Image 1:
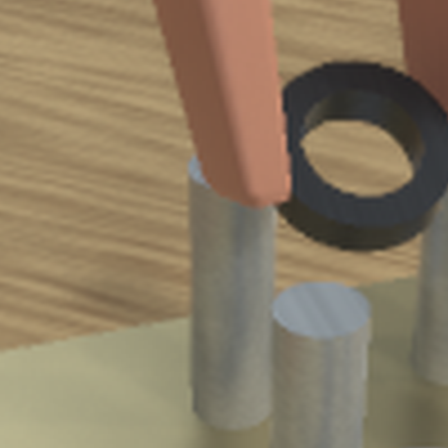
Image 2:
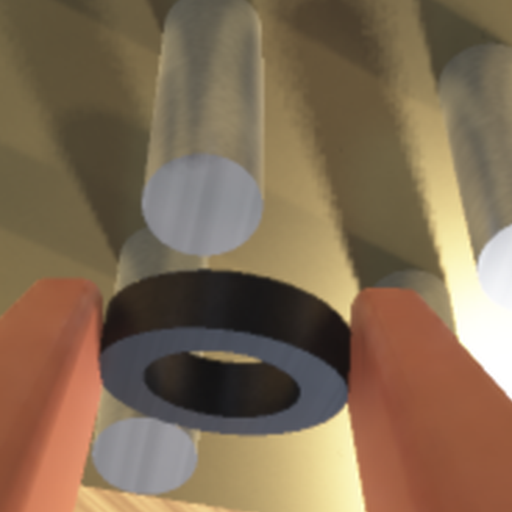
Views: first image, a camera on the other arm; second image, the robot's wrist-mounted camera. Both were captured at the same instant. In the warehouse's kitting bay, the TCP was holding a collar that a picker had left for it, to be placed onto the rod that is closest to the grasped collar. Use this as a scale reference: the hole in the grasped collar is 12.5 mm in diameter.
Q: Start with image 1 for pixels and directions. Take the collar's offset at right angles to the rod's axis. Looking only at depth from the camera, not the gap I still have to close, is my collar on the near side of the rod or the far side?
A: It's on the far side.
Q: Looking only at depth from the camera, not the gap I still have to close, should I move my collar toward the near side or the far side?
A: Toward the near side.
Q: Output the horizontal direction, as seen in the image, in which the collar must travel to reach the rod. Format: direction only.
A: left
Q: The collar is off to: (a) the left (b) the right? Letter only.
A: b
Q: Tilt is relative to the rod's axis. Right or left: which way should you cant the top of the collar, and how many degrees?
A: Left, 9.0 degrees
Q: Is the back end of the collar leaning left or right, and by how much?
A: Right, 9.0°
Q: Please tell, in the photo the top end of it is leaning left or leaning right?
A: right
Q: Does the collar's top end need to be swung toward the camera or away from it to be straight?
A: The top end needs to be swung away from the camera.
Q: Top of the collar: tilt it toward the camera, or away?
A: Away
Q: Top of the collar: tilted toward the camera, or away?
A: Toward
